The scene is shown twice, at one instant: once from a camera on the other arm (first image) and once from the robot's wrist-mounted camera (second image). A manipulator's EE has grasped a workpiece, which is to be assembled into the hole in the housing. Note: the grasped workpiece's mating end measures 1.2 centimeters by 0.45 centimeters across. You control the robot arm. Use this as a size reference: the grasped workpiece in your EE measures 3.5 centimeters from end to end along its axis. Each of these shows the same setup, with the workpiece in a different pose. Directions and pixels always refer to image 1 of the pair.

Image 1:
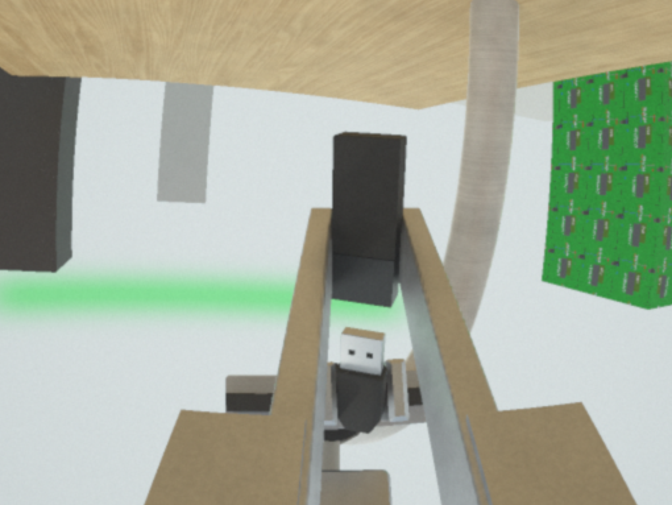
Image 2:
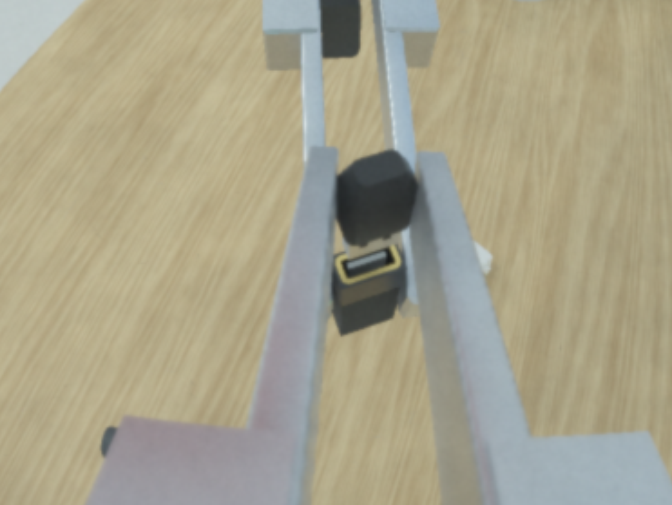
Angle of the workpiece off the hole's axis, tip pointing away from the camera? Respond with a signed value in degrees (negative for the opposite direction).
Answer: 0
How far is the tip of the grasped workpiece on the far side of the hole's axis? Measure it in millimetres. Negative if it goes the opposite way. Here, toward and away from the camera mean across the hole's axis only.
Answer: -0.1

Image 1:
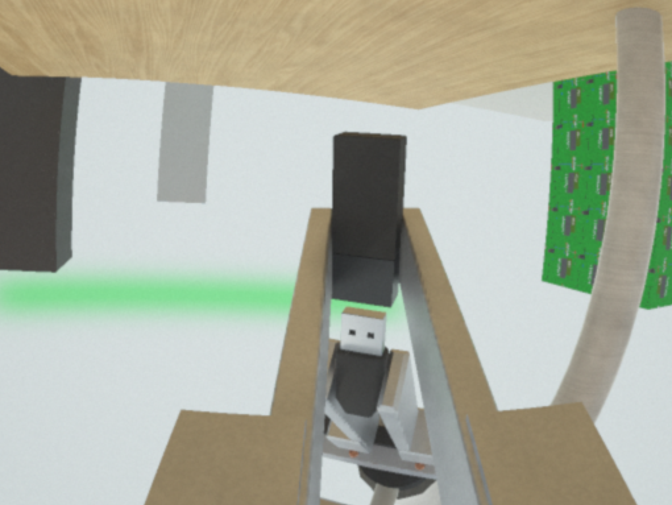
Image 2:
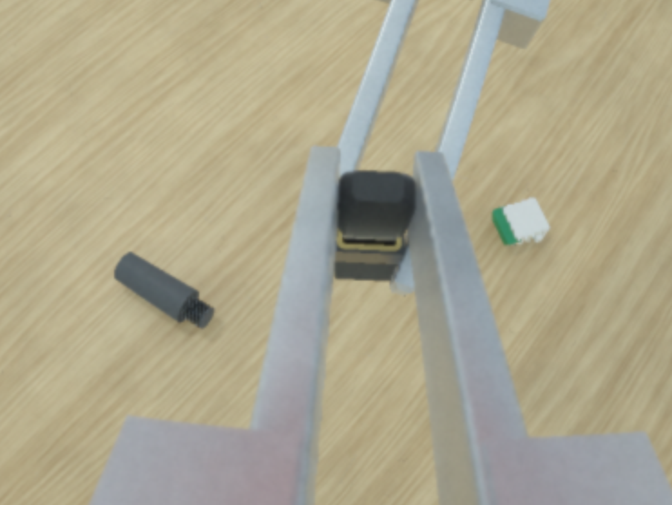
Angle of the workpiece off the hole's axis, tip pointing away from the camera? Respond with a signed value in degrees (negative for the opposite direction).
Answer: 0
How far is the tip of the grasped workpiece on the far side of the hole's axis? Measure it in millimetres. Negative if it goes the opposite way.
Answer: 0.0

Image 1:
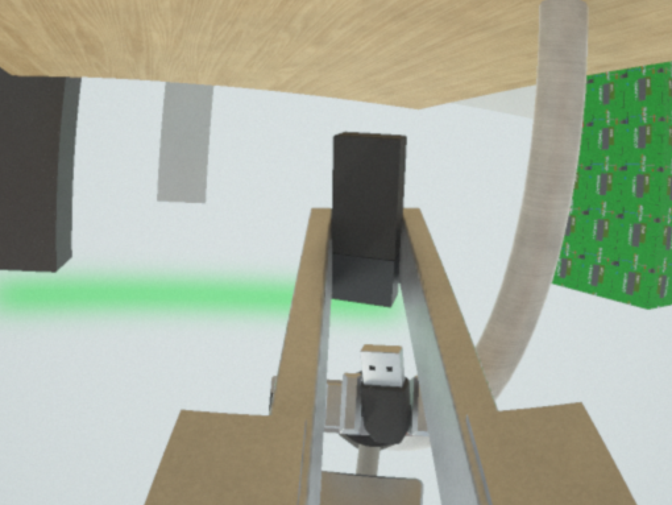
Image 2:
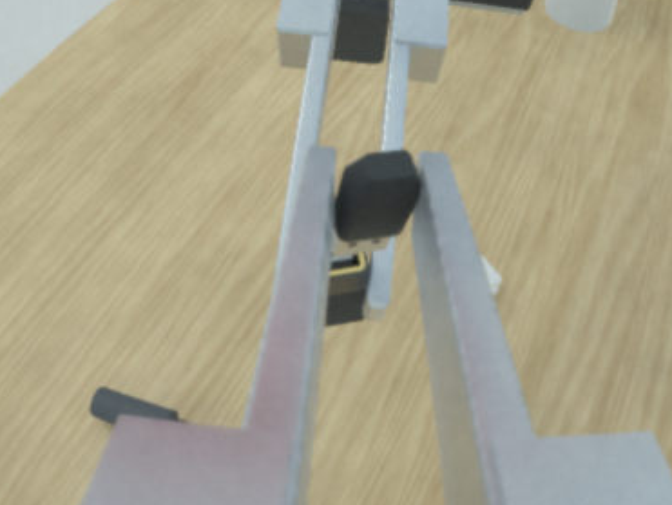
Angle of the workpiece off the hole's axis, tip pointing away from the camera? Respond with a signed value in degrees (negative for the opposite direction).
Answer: 2
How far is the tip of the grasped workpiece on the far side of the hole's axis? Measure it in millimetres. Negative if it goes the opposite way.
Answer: 3.0

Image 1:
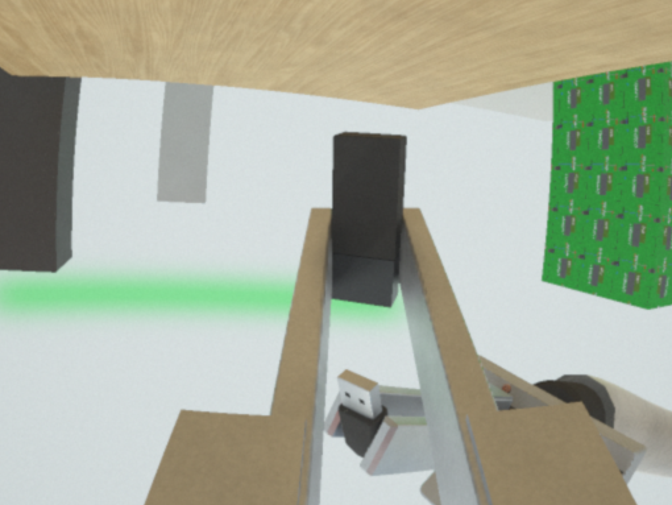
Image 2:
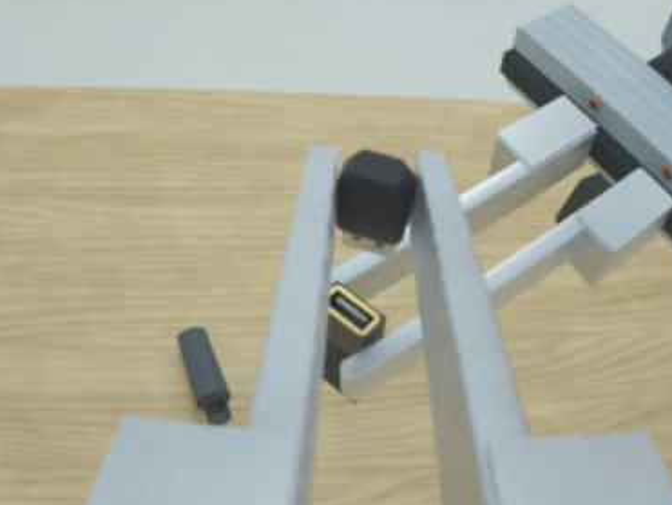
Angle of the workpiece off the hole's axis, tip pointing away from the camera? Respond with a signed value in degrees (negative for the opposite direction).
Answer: -8
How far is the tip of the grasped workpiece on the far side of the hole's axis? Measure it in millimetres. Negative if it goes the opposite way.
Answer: -5.1
